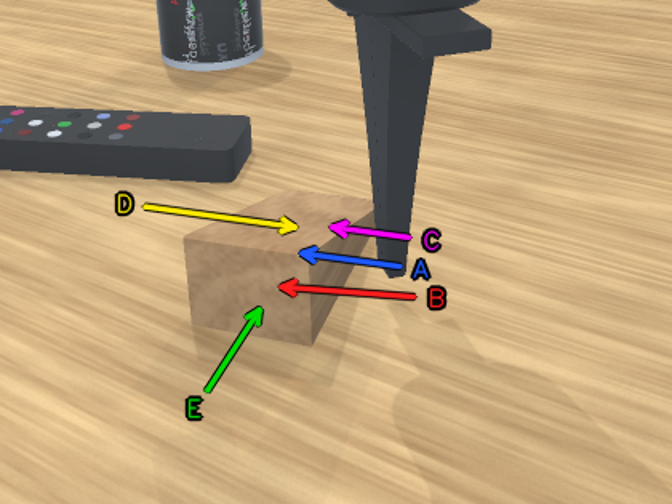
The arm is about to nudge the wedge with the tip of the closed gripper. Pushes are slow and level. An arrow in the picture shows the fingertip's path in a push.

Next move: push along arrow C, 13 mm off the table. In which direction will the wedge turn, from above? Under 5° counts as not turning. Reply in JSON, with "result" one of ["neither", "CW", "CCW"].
{"result": "CCW"}
